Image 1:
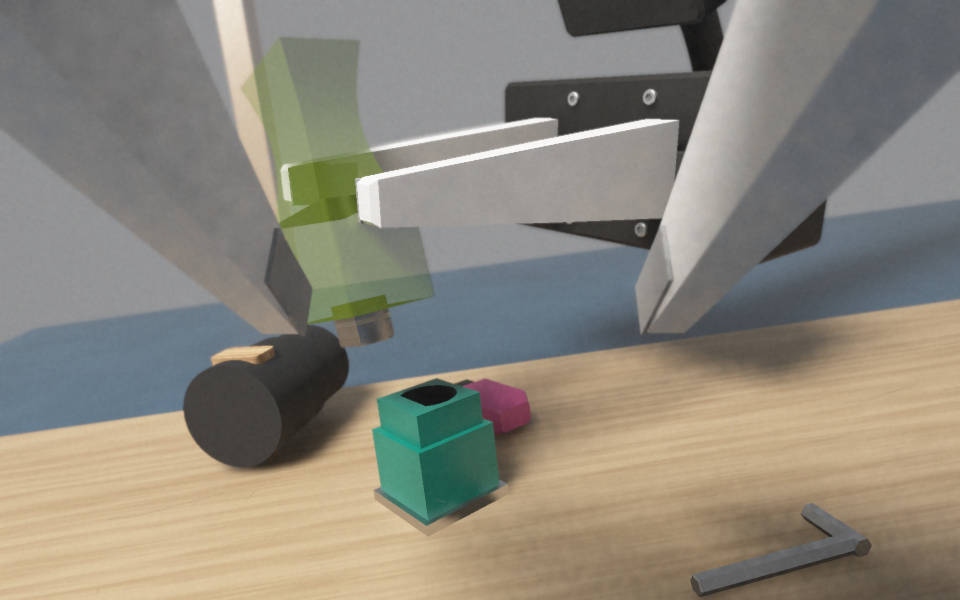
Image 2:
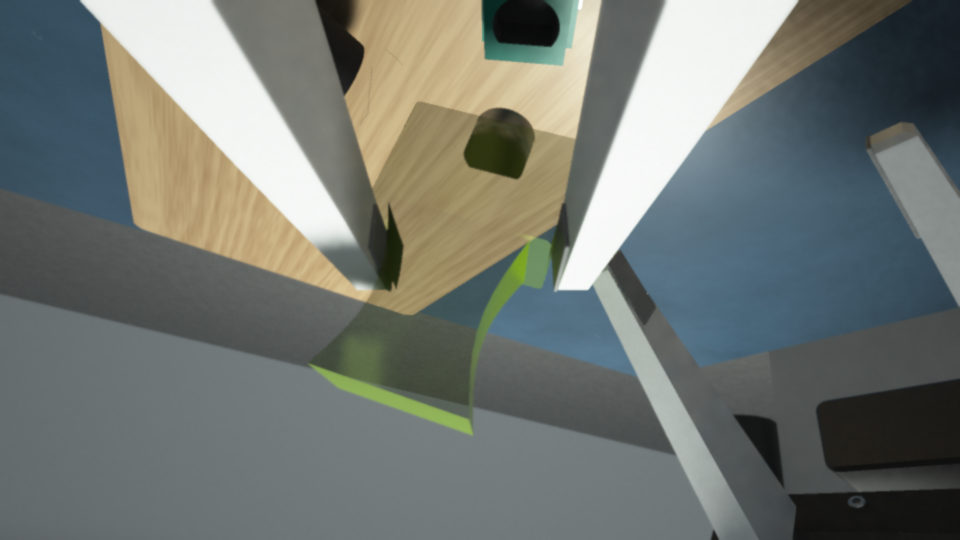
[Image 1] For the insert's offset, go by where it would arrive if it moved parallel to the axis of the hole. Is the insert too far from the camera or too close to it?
Too close to the camera, by 6 mm.
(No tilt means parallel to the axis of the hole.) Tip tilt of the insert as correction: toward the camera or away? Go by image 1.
As correction, the tip should be tilted 9.0° away from the camera.
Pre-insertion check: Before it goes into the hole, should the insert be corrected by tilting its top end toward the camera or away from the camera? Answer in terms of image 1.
Its top end should be tilted 9.0° toward the camera.
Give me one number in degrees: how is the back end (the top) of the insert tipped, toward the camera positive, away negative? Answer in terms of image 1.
-9.0°
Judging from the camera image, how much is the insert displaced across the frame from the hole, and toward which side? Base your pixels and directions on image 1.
15 mm toward the left
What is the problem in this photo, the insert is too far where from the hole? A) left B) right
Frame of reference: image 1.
A
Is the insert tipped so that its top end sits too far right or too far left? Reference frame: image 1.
left
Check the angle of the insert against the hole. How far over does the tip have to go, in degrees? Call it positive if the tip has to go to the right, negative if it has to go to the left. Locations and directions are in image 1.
-5.4°
